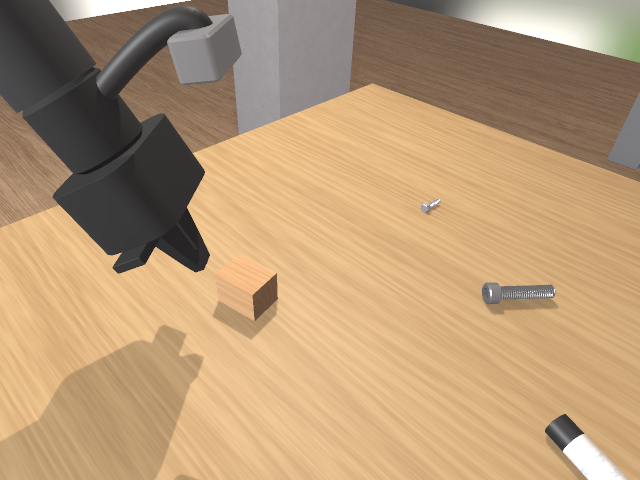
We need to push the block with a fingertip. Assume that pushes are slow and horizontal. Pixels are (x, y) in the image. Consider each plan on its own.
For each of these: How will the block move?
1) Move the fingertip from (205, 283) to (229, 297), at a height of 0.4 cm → It slides, and turns counterclockwise by about 20° (seen from above).
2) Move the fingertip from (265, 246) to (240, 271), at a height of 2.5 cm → It slides, and turns counterclockwise by about 45° (seen from above).
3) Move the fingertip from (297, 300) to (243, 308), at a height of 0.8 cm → It slides, and turns clockwise by about 30° (seen from above).
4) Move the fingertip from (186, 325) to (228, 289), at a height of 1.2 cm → It slides, and turns clockwise by about 25° (seen from above).
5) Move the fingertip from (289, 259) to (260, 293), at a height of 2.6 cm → It slides, and turns clockwise by about 55° (seen from above).
